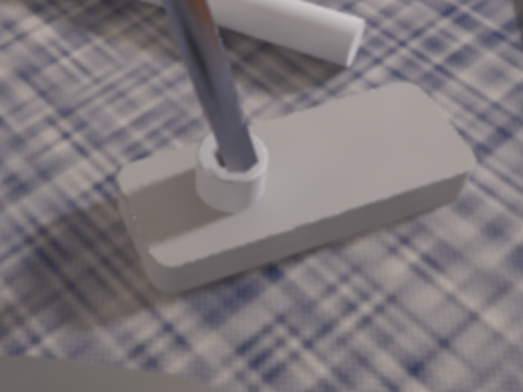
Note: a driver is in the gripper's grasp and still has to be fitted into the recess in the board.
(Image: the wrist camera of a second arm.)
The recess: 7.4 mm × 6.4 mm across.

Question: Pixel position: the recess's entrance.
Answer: (232, 154)

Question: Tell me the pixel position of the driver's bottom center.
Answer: (241, 162)

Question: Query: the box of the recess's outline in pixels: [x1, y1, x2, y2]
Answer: [212, 139, 252, 169]

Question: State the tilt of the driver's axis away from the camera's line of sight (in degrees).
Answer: 48°

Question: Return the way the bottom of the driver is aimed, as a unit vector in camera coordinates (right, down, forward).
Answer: [0.34, 0.73, 0.59]

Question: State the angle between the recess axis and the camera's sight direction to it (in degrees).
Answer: 39°

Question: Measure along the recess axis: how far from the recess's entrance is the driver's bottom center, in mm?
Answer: 2.9 mm

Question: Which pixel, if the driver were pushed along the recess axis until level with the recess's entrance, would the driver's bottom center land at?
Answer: (240, 172)

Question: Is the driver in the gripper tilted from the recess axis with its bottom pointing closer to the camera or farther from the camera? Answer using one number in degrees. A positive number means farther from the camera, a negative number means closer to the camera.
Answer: -6

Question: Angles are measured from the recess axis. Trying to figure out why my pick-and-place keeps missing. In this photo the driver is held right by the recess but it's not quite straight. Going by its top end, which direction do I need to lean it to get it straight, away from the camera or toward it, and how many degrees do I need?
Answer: Toward the camera, 6°

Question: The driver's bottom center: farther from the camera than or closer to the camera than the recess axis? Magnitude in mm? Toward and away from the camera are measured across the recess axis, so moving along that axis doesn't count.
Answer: closer, 4.0 mm

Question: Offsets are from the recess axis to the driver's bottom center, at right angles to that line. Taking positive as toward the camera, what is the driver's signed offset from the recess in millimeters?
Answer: +4.0 mm

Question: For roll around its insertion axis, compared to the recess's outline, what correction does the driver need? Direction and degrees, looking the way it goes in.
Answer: Counterclockwise 10°
